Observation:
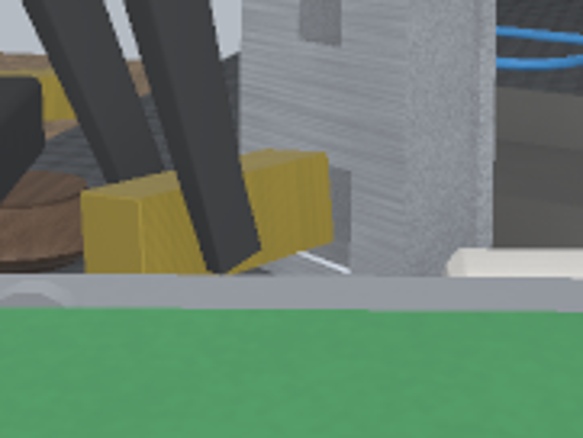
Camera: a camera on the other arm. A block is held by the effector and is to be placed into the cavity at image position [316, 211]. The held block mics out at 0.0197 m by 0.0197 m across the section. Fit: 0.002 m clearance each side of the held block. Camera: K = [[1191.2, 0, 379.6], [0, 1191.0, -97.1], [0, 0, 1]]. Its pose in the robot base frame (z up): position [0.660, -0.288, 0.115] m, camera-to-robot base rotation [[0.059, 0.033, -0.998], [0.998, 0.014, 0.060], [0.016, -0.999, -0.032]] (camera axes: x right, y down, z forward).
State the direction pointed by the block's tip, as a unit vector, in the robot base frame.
[-0.71, 0.70, 0.00]

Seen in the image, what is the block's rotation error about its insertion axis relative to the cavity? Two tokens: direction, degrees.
anticlockwise 7.3

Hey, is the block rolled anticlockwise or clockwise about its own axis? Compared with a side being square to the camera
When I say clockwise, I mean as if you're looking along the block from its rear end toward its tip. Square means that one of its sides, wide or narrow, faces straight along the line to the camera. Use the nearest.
Clockwise

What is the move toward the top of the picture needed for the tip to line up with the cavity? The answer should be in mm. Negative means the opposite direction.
-5

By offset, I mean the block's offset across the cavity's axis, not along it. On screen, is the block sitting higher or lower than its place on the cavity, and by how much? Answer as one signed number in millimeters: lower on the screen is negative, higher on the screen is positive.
+5 mm

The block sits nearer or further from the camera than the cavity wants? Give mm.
Nearer, 21 mm.

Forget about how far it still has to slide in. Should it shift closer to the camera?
No

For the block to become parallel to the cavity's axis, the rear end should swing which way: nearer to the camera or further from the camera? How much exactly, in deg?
5.1 degrees further

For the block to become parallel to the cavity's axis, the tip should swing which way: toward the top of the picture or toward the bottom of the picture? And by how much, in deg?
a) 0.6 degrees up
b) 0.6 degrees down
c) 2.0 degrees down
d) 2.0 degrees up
c
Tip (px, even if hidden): (301, 193)
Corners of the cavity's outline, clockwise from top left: (287, 155), (349, 174), (347, 270), (286, 246)
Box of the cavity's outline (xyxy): [286, 155, 349, 270]
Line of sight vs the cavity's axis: 51.5 degrees
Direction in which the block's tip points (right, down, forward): [0.66, -0.01, 0.75]
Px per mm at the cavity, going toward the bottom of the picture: 4.1
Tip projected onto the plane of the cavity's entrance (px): (366, 178)
